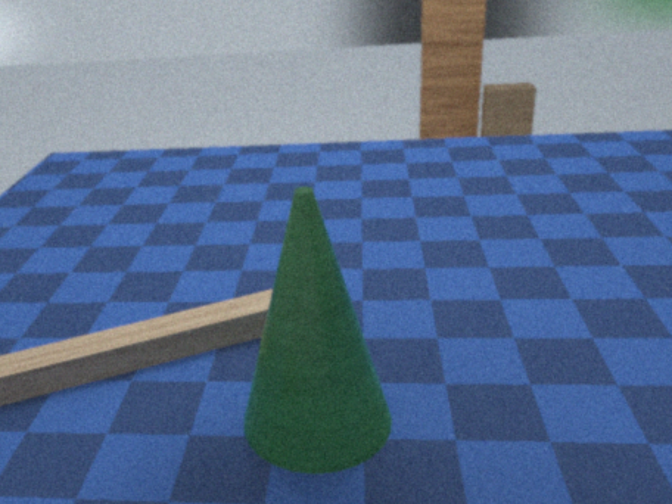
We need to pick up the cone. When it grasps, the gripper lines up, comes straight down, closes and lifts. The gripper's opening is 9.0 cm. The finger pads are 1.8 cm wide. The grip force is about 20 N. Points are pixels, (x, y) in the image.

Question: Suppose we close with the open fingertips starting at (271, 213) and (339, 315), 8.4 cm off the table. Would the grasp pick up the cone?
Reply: Yes.
